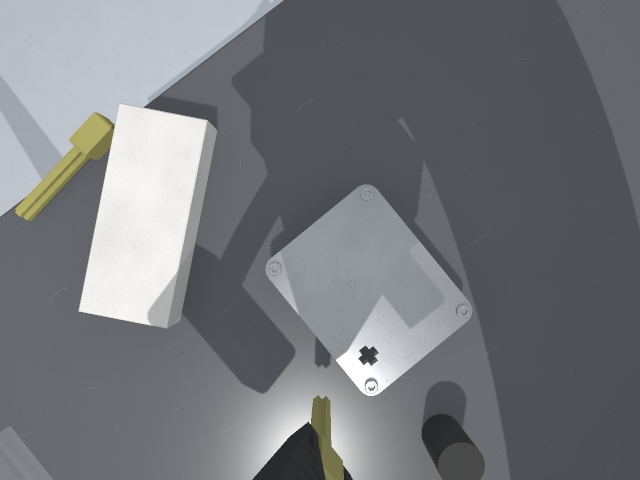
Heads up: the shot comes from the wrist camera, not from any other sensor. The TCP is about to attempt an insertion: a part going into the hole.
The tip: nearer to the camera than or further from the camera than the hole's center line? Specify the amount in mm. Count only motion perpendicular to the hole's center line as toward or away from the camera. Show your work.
Tip at (321, 404), hole at (368, 355)
Gap along the axis ≈ 6.4 mm
Pushed straight in, it lands at (321, 398)
Its miss has a component of 34.0 px further from the camera
Scale that way ≈ 2.01 px/mm
Offset = 34.0 / 2.01 = 16.9 mm
=> 16.9 mm further

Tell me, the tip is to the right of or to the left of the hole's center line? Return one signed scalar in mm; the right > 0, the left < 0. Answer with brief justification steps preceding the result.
Tip at (321, 404), hole at (368, 355)
Gap along the axis ≈ 6.4 mm
Pushed straight in, it lands at (321, 398)
Its miss has a component of 54.2 px to the left
Scale that way ≈ 2.01 px/mm
Offset = 54.2 / 2.01 = 27.0 mm
=> -27.0

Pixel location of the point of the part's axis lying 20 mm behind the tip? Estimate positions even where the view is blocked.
(320, 423)

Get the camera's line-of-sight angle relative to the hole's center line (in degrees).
17

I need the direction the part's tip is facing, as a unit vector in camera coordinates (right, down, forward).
[0.02, -0.01, 1.00]
